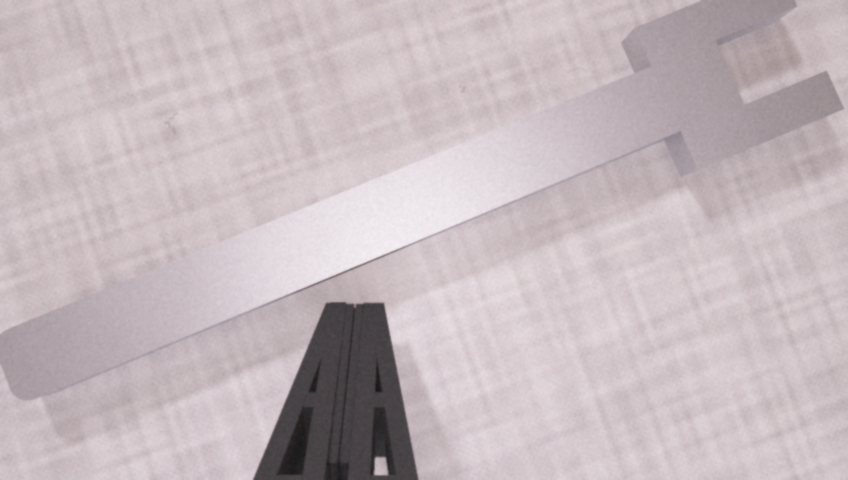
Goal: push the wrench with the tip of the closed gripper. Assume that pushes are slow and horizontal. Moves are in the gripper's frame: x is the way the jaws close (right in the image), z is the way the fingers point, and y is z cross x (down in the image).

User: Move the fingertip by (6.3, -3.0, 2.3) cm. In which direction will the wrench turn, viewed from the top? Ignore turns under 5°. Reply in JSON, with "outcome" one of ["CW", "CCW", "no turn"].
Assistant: {"outcome": "no turn"}
